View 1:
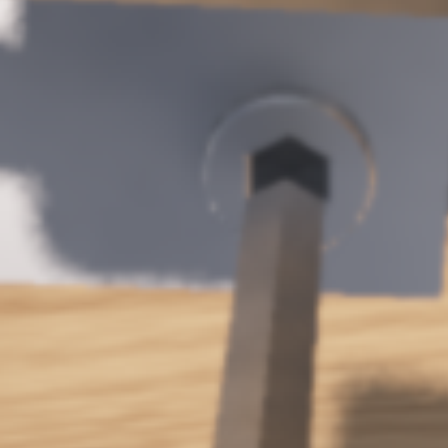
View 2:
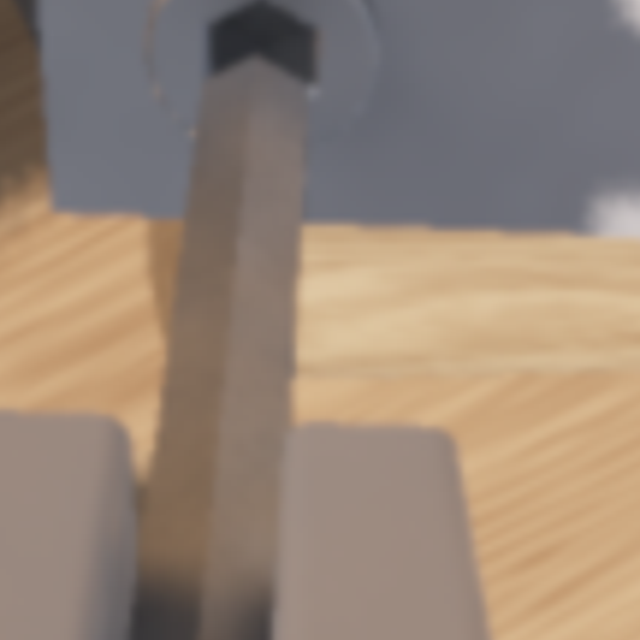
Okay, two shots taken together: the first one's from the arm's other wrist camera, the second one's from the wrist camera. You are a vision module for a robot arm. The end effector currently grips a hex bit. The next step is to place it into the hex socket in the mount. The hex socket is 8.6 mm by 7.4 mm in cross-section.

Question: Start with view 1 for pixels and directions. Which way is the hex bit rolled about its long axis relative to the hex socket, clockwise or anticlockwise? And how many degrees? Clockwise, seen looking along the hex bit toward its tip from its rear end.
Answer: 0°
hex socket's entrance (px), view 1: [288, 179]
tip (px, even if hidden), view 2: [256, 107]
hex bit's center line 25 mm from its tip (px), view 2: [236, 319]
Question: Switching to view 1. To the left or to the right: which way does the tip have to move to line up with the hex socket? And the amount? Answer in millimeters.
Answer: left, 0.1 mm
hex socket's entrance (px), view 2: [261, 57]
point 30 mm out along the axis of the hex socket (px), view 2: [239, 300]
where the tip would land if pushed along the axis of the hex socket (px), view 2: [261, 56]
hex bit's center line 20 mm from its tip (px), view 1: [274, 336]
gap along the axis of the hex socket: 7.2 mm
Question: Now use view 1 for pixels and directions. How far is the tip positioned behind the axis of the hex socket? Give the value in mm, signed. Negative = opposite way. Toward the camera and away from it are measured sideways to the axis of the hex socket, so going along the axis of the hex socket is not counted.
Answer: +0.1
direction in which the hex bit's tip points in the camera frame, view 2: [-0.02, -0.65, 0.76]
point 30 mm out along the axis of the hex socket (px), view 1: [271, 354]
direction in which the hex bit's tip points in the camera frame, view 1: [-0.02, -0.65, 0.76]
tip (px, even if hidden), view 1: [285, 217]
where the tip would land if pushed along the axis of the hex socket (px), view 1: [289, 180]
